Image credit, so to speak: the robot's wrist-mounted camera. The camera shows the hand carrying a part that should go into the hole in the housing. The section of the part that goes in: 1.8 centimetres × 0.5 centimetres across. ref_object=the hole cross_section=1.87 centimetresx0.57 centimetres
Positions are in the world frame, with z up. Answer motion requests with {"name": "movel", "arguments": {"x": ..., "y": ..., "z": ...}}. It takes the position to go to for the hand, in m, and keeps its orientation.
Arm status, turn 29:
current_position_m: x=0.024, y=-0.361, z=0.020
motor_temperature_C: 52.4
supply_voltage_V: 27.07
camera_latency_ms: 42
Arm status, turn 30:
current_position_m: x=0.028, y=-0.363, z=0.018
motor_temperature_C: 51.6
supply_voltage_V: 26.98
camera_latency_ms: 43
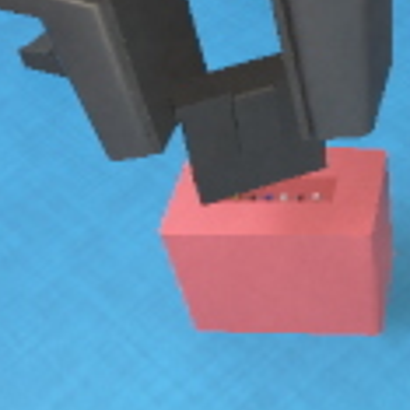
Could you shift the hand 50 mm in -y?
{"name": "movel", "arguments": {"x": 0.028, "y": -0.413, "z": 0.018}}
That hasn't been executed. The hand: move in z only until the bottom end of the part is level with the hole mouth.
{"name": "movel", "arguments": {"x": 0.028, "y": -0.363, "z": 0.010}}
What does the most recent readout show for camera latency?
43 ms
